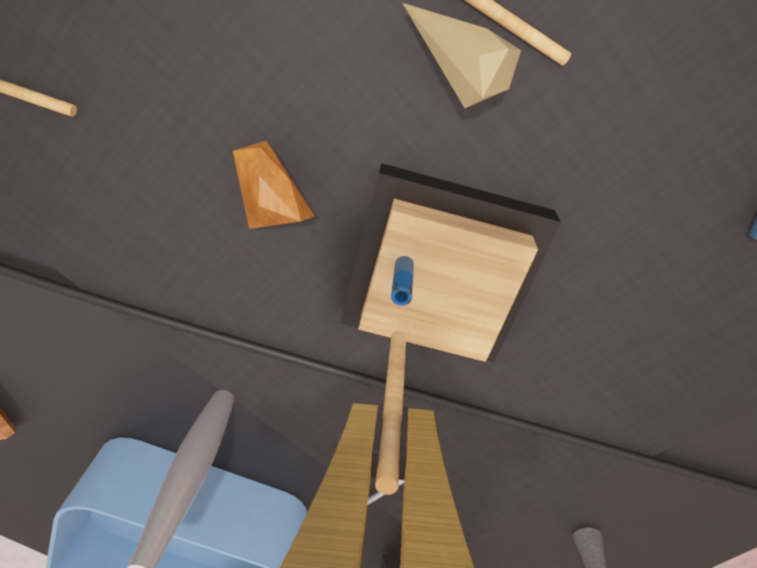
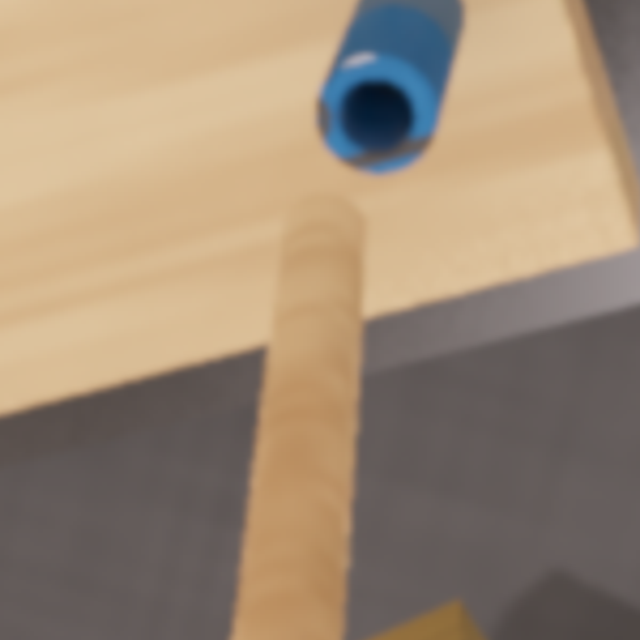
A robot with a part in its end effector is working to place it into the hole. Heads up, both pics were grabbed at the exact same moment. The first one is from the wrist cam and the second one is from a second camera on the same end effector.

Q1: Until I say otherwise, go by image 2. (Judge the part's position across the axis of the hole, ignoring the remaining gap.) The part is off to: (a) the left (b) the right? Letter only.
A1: a

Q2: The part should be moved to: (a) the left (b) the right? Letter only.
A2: b

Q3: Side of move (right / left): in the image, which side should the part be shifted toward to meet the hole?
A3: Right

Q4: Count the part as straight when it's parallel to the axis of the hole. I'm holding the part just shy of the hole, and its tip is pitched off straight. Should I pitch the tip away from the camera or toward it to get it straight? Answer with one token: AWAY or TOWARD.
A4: AWAY

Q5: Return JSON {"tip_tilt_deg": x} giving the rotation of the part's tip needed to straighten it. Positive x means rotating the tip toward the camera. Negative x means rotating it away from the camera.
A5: {"tip_tilt_deg": -6}

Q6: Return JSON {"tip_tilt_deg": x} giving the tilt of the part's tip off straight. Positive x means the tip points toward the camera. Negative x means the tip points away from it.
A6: {"tip_tilt_deg": 6}

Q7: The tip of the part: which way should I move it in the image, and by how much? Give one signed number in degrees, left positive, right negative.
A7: -6°

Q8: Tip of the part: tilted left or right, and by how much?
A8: Left by 6°

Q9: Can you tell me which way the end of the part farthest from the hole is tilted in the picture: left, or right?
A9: Right
